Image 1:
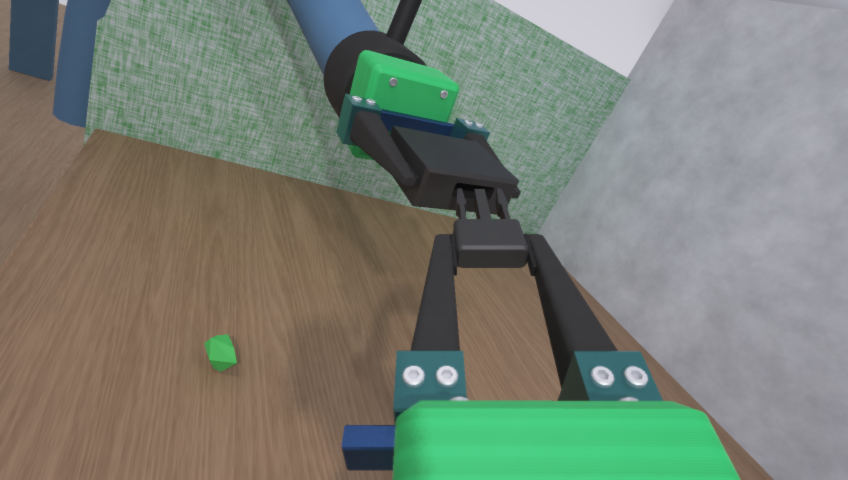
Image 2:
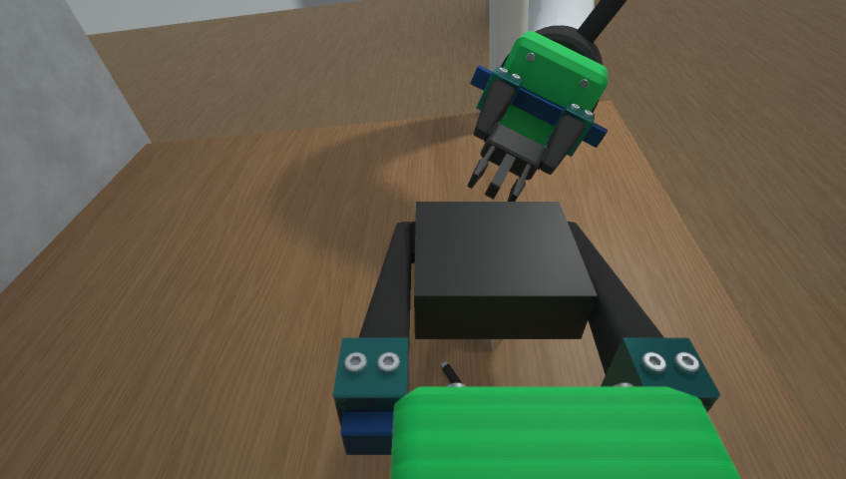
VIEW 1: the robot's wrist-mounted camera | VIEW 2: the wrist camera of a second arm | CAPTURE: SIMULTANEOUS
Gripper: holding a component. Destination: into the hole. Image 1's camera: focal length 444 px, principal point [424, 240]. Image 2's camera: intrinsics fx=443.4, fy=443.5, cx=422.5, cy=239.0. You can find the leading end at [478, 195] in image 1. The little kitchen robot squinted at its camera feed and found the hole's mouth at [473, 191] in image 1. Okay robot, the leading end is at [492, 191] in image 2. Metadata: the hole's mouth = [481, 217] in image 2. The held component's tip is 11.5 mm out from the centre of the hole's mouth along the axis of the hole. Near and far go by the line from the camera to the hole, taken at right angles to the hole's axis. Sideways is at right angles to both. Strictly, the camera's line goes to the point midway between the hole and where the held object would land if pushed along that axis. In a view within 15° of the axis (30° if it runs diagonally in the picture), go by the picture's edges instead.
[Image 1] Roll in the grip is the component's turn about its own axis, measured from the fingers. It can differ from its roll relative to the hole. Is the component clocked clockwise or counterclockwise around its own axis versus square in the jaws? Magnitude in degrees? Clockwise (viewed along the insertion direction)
0.0 degrees
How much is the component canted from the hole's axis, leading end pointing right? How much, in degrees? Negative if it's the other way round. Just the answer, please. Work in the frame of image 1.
13.9
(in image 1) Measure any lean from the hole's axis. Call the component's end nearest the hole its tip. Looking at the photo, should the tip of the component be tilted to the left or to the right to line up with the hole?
To the left.
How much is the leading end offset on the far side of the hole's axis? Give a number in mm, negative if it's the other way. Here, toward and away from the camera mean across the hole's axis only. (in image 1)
-6.6
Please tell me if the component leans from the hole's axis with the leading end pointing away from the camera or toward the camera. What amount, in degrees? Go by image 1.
17.4 degrees away
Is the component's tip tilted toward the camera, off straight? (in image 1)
No.
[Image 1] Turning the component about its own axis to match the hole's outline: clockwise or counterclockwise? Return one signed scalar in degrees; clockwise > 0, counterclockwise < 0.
18.8
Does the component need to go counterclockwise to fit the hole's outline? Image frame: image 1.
No
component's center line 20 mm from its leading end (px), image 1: [483, 218]
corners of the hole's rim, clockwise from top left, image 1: [456, 182], [495, 187], [489, 200], [450, 196]
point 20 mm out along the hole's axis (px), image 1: [493, 214]
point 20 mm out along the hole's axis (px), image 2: [476, 188]
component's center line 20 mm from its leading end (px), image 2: [503, 169]
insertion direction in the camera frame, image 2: [0.00, 0.65, -0.76]
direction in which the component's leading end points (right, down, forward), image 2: [-0.37, 0.56, -0.74]
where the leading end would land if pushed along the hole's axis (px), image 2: [495, 208]
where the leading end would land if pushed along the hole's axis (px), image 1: [467, 183]
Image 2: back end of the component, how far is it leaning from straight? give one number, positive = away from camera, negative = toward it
+8.3°
